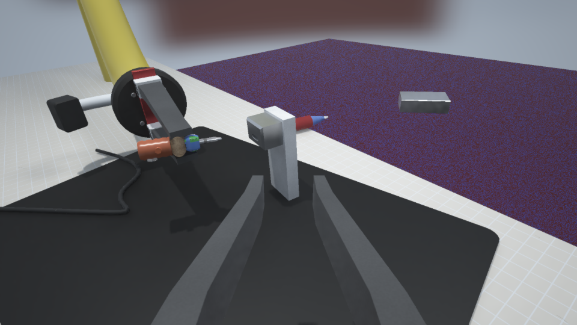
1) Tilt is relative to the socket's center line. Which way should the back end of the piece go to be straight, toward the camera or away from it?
Toward the camera, by 11°.
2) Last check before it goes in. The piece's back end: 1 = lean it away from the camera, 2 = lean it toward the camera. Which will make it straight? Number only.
2
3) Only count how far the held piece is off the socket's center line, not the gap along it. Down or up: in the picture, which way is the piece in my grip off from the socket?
up
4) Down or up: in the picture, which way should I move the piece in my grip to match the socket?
down
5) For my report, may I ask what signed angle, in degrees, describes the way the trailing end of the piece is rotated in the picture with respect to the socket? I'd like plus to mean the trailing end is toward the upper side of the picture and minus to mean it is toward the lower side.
+8°
